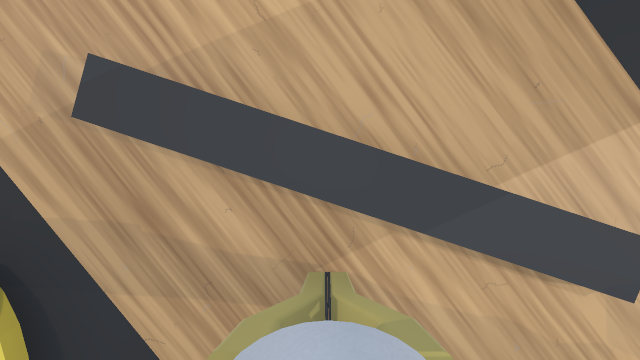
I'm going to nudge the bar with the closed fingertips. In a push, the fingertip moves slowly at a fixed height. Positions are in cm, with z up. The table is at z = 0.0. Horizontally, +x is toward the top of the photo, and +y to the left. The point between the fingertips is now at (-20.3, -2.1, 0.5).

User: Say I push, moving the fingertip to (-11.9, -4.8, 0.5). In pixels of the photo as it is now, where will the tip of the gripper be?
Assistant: (387, 118)

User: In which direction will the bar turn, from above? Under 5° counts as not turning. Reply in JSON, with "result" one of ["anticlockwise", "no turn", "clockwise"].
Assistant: {"result": "anticlockwise"}

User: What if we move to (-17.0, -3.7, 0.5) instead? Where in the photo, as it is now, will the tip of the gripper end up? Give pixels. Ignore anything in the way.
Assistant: (363, 226)
